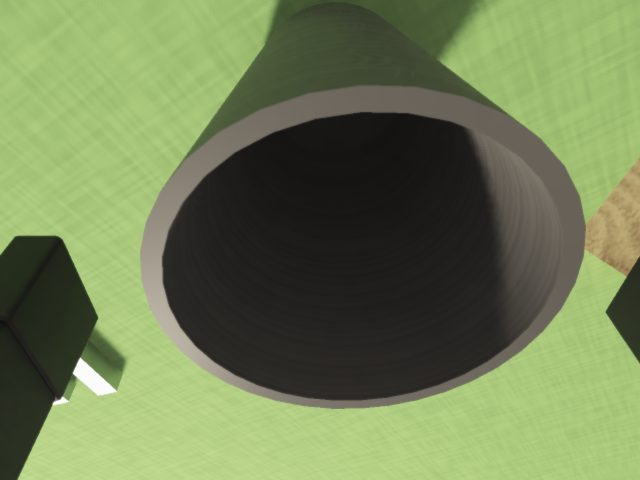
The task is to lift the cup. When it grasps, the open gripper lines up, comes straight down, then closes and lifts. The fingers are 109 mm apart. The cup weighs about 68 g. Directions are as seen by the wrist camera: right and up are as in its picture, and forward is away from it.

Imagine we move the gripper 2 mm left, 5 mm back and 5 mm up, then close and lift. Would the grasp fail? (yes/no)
no

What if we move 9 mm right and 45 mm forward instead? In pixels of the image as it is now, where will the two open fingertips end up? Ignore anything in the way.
(193, 266) and (555, 263)
